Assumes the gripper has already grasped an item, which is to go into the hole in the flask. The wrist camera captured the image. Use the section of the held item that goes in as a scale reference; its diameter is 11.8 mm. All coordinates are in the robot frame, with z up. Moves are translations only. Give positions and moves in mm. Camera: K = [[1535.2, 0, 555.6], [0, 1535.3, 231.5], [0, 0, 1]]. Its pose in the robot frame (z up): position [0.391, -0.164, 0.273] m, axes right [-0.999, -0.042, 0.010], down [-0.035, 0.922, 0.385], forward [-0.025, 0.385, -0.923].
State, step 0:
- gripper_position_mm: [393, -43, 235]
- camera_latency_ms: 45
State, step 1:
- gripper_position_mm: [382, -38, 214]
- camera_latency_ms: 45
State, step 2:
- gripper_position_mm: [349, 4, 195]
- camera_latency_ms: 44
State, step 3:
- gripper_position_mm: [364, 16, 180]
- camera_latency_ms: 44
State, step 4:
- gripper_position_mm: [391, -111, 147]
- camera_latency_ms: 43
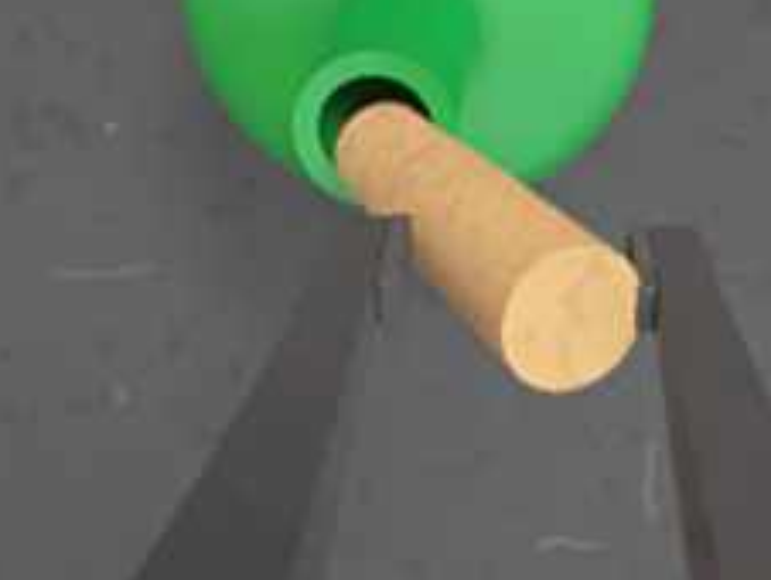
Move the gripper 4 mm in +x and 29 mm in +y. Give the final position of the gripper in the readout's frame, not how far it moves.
[395, -82, 147]
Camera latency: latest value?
43 ms
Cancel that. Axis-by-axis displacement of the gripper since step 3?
[27, -127, -33]
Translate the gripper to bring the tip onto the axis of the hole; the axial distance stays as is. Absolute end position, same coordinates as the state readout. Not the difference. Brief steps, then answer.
Now at [391, -111, 147]
Move by [1, -1, 0]
x: 391 + 1 = 392
y: -111 - 1 = -112
z: 147 + 0 = 147
=> [392, -112, 147]
